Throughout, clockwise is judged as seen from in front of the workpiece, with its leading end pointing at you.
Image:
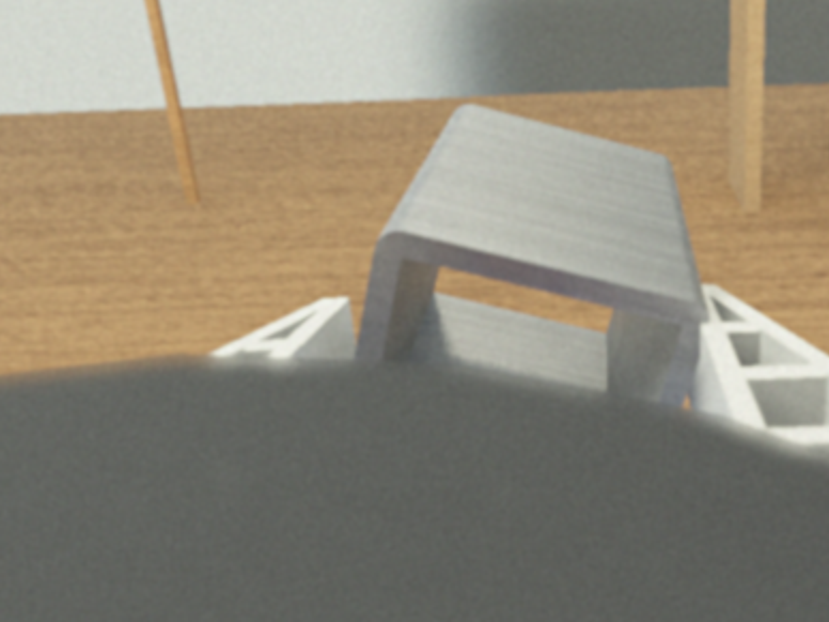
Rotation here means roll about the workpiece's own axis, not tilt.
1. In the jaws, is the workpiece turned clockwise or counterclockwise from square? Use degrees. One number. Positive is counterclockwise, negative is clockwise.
17.2
